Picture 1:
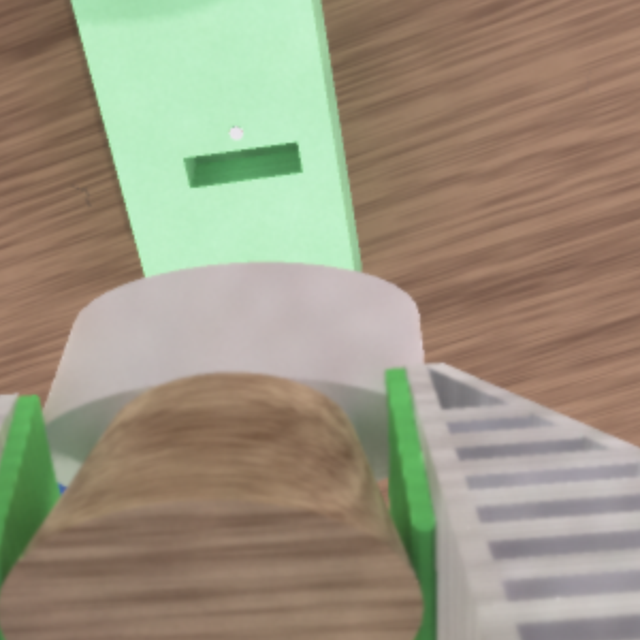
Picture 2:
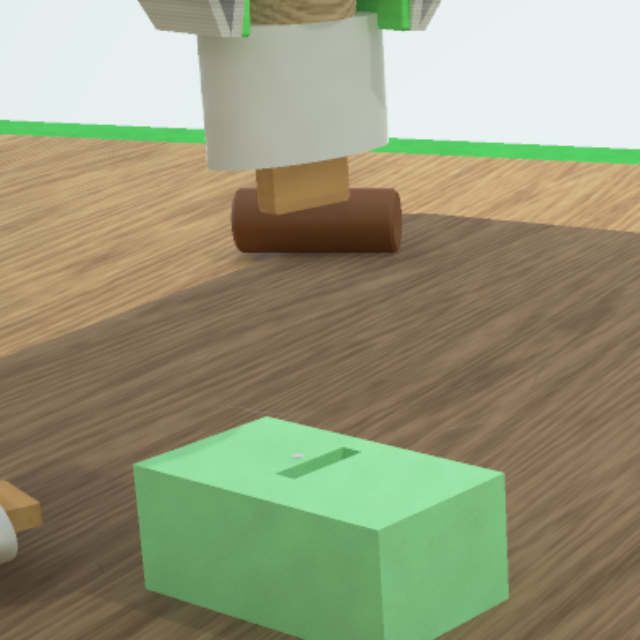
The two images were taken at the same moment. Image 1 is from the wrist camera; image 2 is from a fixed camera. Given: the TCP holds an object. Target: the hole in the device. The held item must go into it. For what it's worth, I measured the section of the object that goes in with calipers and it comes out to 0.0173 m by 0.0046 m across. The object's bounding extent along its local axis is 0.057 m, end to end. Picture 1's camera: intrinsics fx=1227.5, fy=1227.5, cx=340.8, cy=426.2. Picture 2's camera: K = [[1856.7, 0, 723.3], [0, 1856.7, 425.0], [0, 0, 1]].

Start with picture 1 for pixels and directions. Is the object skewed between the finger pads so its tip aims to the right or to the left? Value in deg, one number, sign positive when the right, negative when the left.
3
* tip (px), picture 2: (305, 206)
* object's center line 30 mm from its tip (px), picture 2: (293, 37)
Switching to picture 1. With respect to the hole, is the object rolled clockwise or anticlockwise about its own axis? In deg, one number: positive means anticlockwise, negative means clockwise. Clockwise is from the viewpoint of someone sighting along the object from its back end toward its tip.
-5
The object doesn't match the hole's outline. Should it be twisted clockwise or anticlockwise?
anticlockwise
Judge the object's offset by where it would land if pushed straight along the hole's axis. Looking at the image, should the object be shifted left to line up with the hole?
Yes
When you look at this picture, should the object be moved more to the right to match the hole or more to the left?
left
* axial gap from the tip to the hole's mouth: 47.0 mm
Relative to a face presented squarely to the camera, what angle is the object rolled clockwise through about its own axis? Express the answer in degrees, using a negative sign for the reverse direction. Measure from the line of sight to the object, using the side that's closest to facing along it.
-12
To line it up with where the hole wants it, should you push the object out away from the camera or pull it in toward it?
Push out
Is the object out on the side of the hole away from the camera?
No
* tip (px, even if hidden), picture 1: (250, 285)
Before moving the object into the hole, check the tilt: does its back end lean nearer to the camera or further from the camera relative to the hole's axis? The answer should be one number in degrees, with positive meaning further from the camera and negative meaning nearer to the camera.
0
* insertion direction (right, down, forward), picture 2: [0.00, 0.95, 0.32]
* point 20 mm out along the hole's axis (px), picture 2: (312, 359)
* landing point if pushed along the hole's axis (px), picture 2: (321, 452)
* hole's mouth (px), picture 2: (319, 462)
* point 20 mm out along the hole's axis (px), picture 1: (234, 221)
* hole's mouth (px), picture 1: (243, 165)
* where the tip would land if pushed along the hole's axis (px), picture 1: (268, 138)
